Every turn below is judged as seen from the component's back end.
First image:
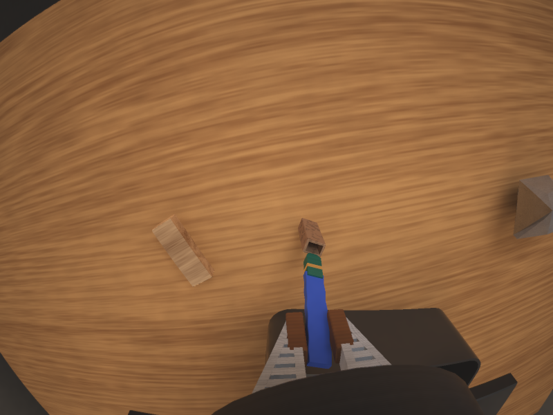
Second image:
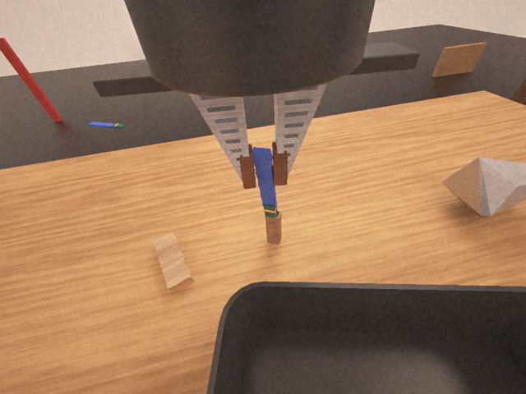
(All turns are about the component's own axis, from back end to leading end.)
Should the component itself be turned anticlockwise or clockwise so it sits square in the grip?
anticlockwise

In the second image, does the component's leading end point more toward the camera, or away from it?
away
